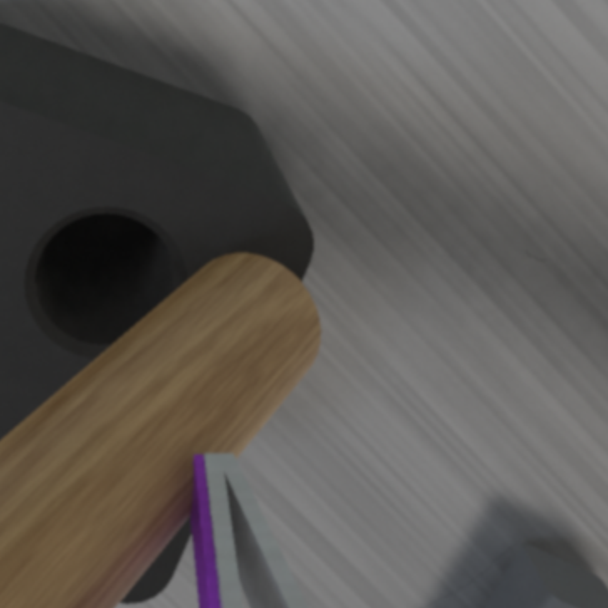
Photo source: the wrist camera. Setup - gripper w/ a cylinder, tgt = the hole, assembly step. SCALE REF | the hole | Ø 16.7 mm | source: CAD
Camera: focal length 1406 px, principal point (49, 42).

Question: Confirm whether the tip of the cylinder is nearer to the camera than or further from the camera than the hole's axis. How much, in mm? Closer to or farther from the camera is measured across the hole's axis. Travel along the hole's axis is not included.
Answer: Further, 5.7 mm
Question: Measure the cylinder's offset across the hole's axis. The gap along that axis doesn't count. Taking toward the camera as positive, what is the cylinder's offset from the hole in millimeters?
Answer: -5.7 mm
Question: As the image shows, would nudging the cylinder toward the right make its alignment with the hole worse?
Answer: Yes
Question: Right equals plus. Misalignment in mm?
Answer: 15.5 mm
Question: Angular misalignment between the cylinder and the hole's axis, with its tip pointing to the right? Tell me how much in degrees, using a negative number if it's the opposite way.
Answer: +28
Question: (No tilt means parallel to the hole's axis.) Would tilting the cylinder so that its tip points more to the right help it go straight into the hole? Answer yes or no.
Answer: no
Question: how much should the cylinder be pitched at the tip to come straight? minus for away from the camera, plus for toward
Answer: +7°
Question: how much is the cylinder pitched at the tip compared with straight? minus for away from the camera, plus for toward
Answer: -7°
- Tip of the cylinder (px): (251, 321)
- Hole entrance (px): (105, 284)
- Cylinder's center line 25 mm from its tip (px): (162, 412)
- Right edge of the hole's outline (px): (175, 269)
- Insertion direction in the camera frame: [0.00, -0.22, 0.98]
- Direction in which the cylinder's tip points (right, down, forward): [0.47, -0.19, 0.86]
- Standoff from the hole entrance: 6.2 mm
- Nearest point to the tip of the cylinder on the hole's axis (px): (108, 305)
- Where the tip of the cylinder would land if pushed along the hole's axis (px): (244, 300)
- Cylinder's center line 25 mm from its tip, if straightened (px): (288, 428)
